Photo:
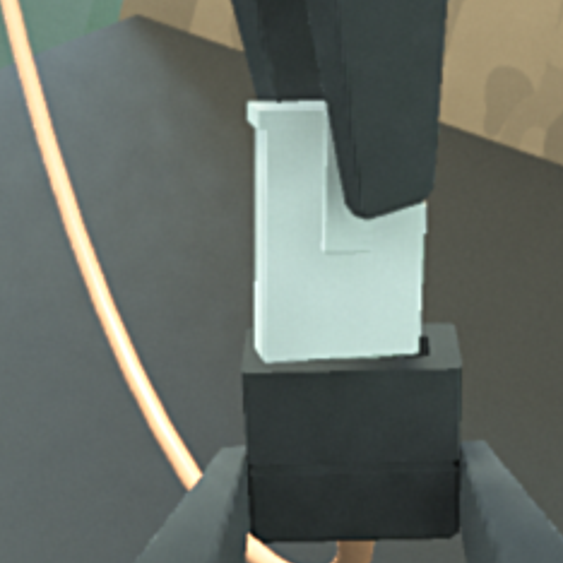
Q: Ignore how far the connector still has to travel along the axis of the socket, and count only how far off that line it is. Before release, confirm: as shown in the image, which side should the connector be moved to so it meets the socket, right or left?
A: Right
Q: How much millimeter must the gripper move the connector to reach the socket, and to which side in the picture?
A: 2 mm to the right
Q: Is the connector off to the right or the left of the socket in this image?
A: The left
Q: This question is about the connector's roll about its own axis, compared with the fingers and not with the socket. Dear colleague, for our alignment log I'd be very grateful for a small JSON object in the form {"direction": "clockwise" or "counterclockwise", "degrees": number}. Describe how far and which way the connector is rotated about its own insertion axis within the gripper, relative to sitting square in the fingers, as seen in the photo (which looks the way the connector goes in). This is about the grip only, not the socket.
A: {"direction": "clockwise", "degrees": 21}
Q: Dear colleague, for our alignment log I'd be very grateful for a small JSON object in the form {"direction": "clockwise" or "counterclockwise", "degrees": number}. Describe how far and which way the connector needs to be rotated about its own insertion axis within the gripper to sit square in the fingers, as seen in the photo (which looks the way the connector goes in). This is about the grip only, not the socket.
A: {"direction": "counterclockwise", "degrees": 21}
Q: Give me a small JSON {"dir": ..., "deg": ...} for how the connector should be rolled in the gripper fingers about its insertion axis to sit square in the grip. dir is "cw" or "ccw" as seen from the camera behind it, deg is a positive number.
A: {"dir": "ccw", "deg": 21}
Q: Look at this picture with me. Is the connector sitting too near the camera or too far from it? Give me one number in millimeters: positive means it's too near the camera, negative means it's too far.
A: +7 mm
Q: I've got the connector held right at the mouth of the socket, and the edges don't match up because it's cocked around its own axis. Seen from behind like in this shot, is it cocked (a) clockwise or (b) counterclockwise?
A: b
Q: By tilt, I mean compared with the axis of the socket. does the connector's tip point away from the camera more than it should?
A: no
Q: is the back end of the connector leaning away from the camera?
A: yes
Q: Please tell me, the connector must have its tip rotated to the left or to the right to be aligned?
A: To the right.
